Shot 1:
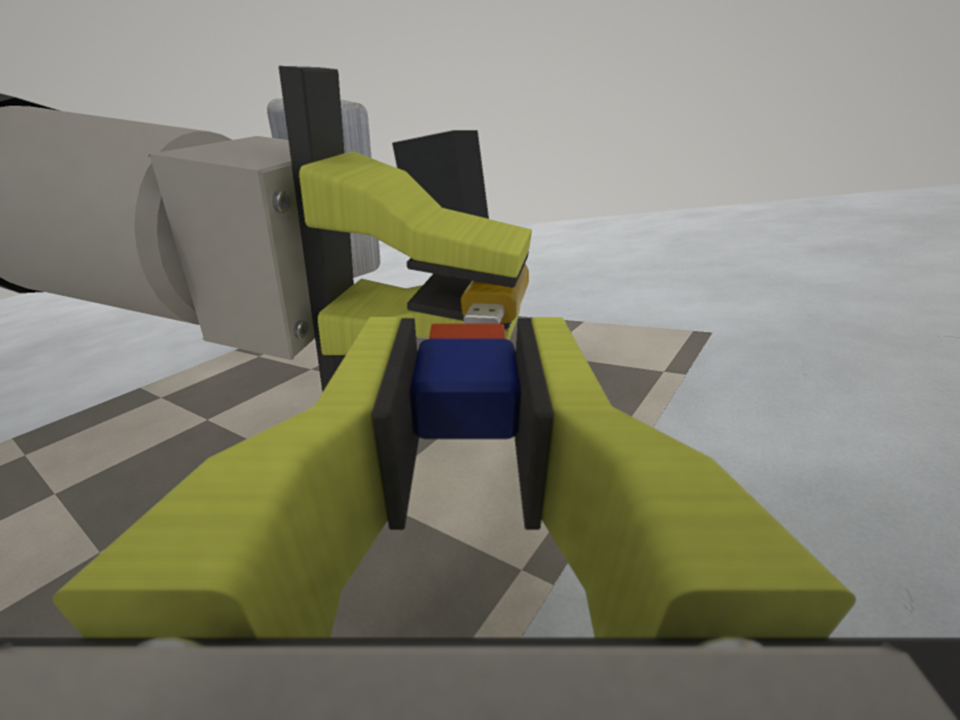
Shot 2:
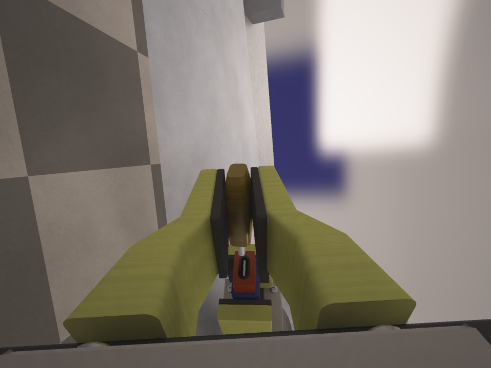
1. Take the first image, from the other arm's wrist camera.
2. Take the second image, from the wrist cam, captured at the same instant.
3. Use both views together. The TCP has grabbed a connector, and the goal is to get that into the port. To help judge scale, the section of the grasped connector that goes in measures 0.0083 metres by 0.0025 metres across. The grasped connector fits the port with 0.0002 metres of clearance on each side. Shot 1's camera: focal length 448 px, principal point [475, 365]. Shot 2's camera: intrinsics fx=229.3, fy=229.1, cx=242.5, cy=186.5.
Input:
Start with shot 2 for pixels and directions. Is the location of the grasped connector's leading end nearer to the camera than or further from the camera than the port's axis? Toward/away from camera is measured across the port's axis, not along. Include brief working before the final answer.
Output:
Shot 2: leading end at [242, 248], port at [244, 266]
Shot 1: leading end at [481, 321], port at [467, 342]
Let g be the gap along the axis, d the offset away from shot 2's camera, and s the offset to the right in shot 2
s ≈ 0.5 mm
In shot 2 it looks 6.8 mm out along the axis: 0.44 g + 0.9 d = 6.8
In shot 1 it looks 4.7 mm out along the axis: 0.49 g - 0.12 d + 0.87 s = 4.7
Solving: g = 9.4 mm, d = 2.9 mm
Answer: further
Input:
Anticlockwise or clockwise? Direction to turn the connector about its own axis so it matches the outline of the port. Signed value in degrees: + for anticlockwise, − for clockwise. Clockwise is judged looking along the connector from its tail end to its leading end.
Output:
4
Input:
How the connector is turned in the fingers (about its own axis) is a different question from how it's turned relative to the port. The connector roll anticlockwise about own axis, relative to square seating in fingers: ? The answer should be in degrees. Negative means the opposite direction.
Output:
-9
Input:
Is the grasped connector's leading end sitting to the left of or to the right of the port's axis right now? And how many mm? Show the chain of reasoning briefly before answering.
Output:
Leading end at [242, 248], port at [244, 266]
Gap along the axis ≈ 9.6 mm
Pushed straight in, it lands at [244, 260]
Its miss has a component of 1.2 px to the right
Scale that way ≈ 2.42 px/mm
Offset = 1.2 / 2.42 = 0.5 mm
Answer: 0.5 mm right
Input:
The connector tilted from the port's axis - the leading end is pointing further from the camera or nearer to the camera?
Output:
nearer
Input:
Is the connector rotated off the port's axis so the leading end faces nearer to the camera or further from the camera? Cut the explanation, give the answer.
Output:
nearer
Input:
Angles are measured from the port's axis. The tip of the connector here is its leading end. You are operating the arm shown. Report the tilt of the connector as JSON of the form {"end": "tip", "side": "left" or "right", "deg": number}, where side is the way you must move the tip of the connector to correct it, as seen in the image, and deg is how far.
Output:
{"end": "tip", "side": "right", "deg": 3}
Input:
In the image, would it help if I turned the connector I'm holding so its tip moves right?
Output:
Yes
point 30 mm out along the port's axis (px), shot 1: [469, 286]
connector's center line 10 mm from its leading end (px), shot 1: [490, 303]
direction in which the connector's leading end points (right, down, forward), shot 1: [-0.24, 0.53, -0.82]
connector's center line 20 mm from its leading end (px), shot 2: [239, 206]
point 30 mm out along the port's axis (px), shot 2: [237, 223]
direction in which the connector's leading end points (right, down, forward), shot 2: [0.05, 0.86, 0.51]
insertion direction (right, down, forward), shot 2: [0.07, 0.71, 0.70]
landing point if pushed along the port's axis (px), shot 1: [481, 342]
